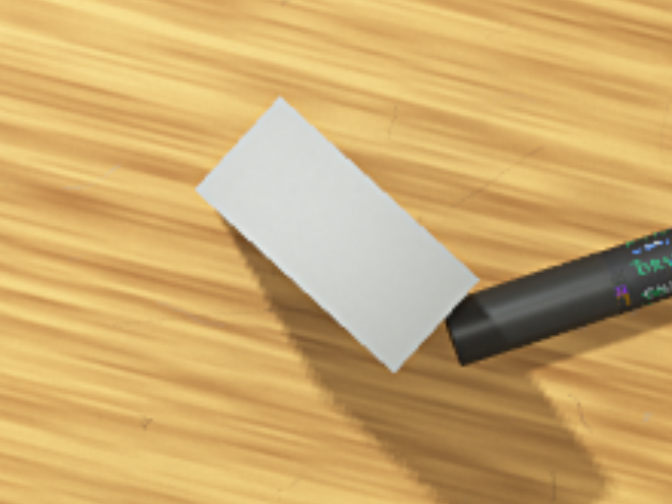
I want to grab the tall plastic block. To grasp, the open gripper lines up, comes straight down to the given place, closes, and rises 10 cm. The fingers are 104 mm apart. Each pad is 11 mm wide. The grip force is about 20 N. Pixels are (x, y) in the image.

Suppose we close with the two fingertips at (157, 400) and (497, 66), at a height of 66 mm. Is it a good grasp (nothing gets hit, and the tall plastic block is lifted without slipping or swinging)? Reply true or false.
true
